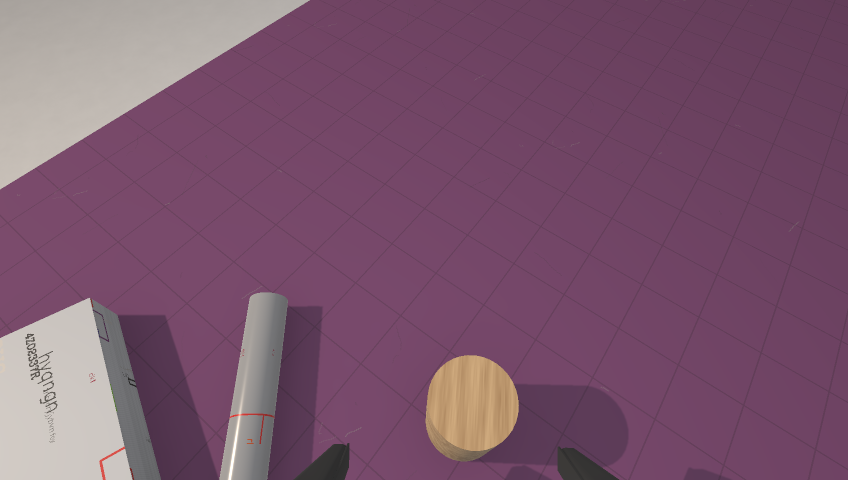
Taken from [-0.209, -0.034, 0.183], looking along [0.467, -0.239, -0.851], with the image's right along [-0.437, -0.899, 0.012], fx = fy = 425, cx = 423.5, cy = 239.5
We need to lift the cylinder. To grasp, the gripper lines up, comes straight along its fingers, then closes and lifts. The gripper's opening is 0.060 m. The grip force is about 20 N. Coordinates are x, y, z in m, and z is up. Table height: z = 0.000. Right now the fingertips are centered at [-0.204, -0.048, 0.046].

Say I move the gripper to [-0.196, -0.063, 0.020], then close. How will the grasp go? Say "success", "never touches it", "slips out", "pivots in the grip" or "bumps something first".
success
